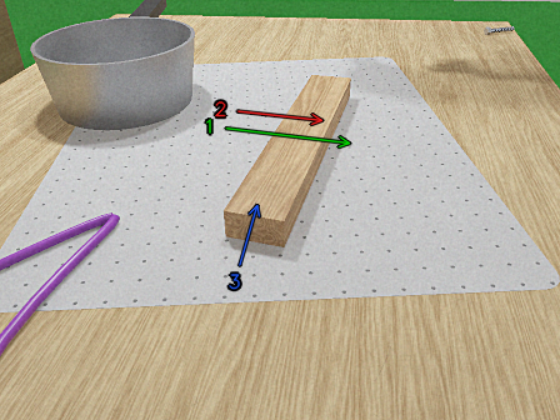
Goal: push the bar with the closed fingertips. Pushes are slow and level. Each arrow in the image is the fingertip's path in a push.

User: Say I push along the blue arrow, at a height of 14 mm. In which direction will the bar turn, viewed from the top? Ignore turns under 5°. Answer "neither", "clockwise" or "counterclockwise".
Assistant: neither
